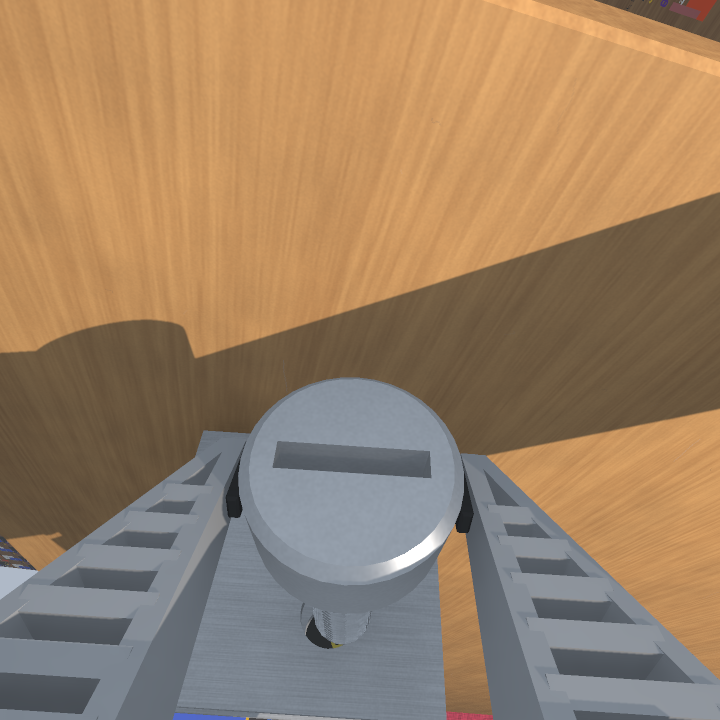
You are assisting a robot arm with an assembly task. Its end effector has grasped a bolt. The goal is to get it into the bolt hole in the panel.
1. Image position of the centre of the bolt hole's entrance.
x=330, y=613
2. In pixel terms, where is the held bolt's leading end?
x=342, y=612
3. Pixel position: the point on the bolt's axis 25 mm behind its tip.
x=343, y=593
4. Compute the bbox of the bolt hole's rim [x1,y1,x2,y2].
[300, 582, 360, 648]
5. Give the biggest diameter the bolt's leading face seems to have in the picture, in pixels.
58
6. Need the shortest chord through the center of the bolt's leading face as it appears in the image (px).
52
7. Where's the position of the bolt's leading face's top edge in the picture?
x=343, y=584
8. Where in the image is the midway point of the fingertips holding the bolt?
x=353, y=455
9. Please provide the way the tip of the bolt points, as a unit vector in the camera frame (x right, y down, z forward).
[-0.04, 0.65, 0.76]
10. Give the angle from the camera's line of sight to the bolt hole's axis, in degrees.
12
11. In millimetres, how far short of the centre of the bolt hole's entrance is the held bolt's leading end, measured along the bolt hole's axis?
Unclear from nearly end-on: roughly 0 to 13 mm. A side view would settle it.
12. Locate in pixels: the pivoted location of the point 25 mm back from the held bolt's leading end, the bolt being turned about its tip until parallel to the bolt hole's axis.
x=343, y=593
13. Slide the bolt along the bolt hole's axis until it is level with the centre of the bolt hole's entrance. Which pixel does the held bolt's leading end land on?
x=342, y=613
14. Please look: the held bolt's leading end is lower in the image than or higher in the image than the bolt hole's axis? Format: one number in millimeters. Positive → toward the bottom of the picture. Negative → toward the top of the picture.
0.0
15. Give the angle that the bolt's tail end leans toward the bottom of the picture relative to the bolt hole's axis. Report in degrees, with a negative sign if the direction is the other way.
0
